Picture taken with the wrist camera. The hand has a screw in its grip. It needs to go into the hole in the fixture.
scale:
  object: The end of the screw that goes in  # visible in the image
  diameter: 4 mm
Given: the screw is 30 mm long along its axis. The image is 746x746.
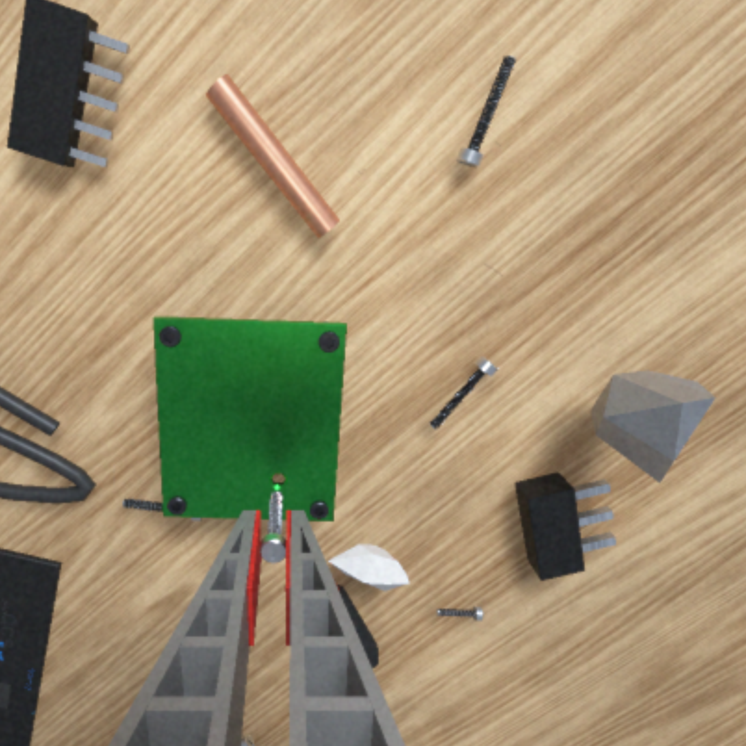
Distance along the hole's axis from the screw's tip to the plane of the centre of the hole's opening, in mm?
11.4 mm
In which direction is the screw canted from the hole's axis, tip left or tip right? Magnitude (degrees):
0 degrees
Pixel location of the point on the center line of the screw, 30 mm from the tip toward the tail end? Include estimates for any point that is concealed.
[273, 551]
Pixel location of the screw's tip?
[276, 496]
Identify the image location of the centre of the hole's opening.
[278, 480]
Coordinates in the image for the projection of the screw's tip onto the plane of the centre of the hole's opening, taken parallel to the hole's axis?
[277, 479]
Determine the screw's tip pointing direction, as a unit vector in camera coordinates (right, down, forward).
[0.00, -0.34, 0.94]
